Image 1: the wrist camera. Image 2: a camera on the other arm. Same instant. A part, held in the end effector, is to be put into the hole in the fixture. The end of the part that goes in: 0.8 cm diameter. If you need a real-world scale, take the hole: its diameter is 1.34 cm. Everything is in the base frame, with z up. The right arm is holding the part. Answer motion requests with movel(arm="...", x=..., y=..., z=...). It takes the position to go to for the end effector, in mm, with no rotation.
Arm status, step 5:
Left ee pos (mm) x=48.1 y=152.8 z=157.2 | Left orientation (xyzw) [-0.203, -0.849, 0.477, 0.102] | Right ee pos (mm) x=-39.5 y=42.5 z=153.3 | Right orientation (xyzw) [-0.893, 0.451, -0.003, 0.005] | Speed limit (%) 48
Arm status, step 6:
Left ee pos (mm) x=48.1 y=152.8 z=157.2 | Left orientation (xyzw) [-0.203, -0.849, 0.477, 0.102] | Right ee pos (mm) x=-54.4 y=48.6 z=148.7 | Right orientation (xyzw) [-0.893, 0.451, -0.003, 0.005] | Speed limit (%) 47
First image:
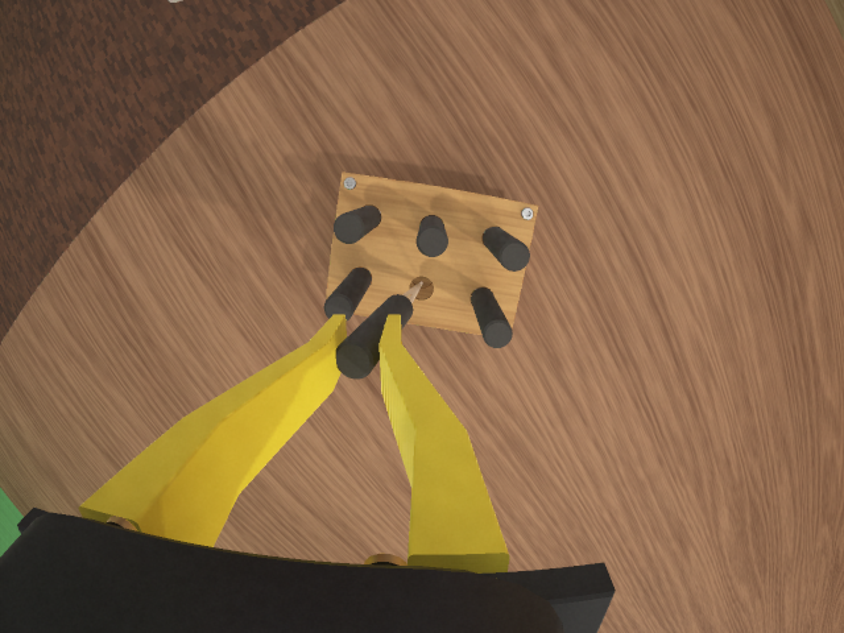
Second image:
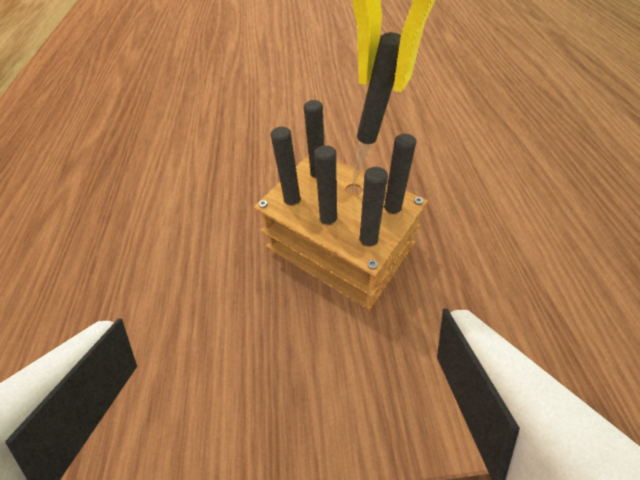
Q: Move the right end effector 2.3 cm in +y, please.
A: movel(arm="right", x=-54.4, y=71.6, z=148.7)
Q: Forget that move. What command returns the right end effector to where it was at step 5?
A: movel(arm="right", x=-39.5, y=42.5, z=153.3)
